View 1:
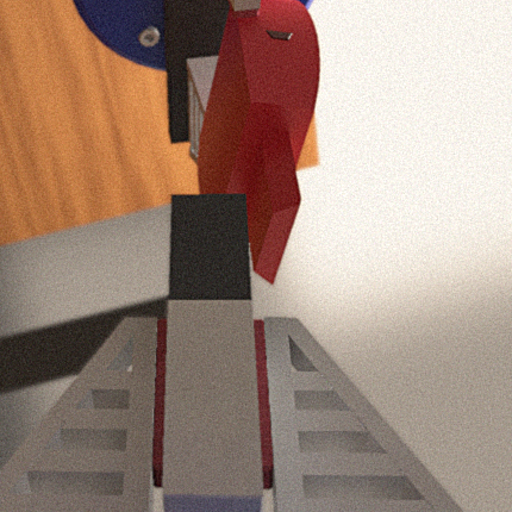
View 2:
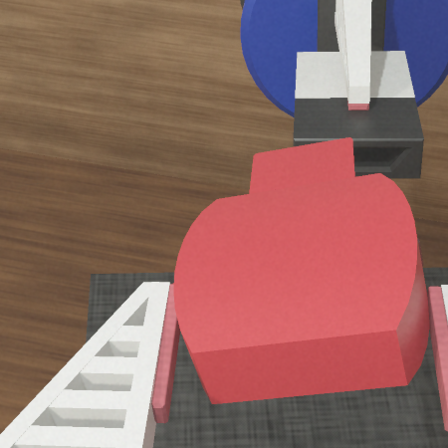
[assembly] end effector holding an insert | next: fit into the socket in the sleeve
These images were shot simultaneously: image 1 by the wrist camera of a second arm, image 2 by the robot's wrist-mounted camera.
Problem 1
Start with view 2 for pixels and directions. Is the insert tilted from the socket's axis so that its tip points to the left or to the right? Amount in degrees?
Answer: 0°

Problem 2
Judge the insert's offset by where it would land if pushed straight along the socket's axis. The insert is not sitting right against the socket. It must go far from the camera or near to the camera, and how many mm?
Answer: Far from the camera, by 11.0 mm.

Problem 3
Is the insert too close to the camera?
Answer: Yes.

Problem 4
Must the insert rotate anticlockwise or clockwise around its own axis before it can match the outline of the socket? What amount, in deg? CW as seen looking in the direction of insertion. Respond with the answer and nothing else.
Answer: Clockwise, 12°

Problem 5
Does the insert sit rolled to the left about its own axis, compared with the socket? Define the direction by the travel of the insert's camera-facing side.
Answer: Yes

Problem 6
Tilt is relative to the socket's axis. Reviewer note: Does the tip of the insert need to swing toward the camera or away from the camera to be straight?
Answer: The tip needs to swing 3° away from the camera.

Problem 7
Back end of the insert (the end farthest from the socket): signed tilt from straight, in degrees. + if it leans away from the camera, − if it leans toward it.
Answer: 3°
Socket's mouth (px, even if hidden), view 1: [209, 264]
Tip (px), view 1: [275, 245]
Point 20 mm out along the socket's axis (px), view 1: [208, 175]
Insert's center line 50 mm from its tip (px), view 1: [247, 72]
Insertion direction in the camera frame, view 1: [-0.07, 0.65, -0.76]
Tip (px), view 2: [304, 153]
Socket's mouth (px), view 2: [357, 159]
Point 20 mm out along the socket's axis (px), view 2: [361, 211]
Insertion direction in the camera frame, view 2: [0.12, -0.53, 0.84]
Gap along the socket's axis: 15.7 mm
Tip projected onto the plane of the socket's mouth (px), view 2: [305, 116]
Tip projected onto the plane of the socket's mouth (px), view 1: [281, 317]
